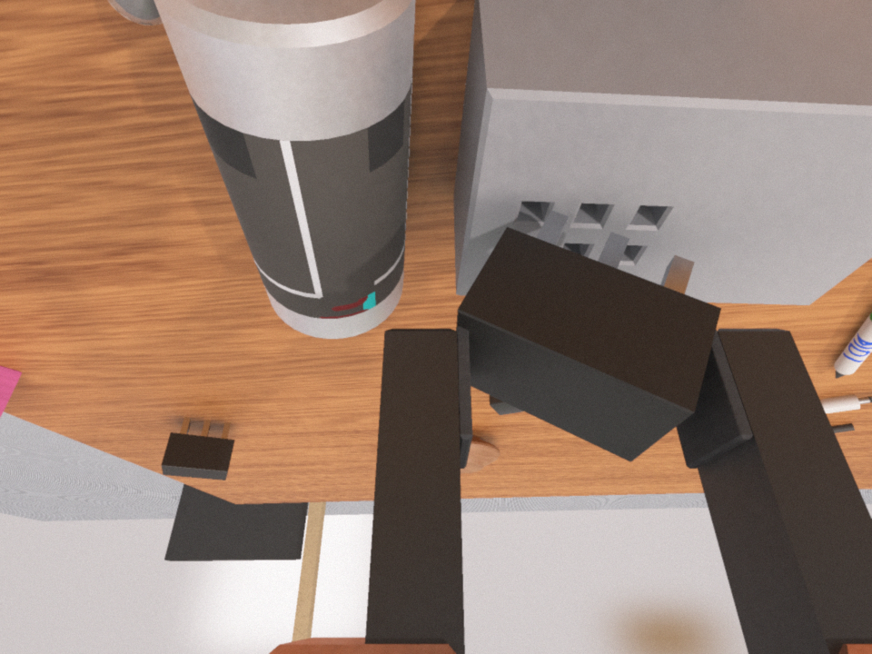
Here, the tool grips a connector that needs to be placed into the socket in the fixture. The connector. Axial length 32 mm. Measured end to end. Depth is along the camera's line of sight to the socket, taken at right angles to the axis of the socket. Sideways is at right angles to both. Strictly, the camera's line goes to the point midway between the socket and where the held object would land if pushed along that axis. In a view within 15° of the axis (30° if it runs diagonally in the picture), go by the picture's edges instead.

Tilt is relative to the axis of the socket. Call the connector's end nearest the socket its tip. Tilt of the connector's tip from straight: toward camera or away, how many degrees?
Away, 12.2°

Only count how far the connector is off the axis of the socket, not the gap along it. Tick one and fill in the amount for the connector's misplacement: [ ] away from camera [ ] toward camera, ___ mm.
Toward camera, 0.8 mm

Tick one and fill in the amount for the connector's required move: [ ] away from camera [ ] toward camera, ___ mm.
Away from camera, 0.8 mm
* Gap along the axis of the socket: 8.6 mm
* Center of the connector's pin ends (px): [607, 261]
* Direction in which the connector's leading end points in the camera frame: [0.47, -0.76, 0.46]

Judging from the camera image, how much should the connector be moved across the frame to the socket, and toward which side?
3.8 mm toward the left
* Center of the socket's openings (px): [582, 236]
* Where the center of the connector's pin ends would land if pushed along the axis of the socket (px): [600, 229]

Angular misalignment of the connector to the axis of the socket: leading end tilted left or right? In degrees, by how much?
Right, 25.1 deg

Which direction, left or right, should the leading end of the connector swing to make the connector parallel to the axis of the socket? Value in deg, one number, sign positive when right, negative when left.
-25.1

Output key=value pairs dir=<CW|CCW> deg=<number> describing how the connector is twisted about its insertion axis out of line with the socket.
dir=CCW deg=2.8

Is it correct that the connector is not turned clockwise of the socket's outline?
Yes

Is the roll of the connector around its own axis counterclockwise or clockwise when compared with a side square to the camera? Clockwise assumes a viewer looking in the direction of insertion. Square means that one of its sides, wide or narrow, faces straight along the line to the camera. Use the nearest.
Clockwise
